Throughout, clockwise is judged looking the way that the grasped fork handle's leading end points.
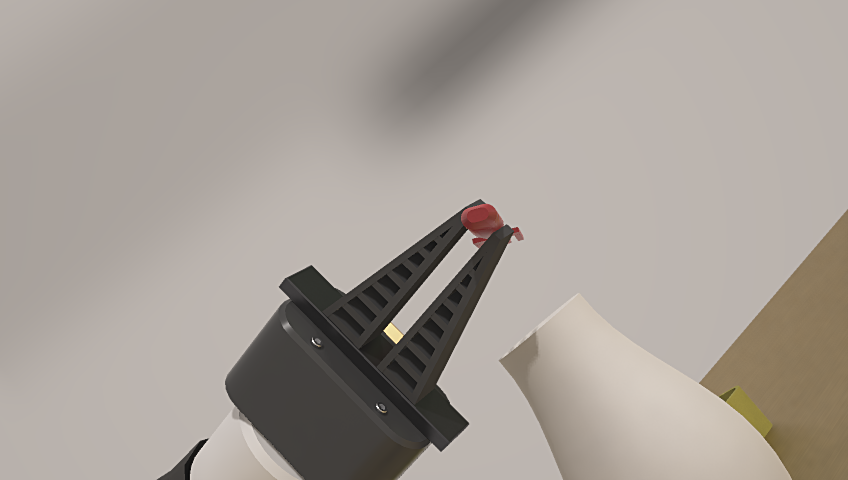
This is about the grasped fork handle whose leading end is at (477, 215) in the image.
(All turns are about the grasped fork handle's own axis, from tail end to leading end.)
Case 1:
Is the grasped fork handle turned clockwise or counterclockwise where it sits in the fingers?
counterclockwise
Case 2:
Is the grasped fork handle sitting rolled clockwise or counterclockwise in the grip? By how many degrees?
31.4 deg counterclockwise
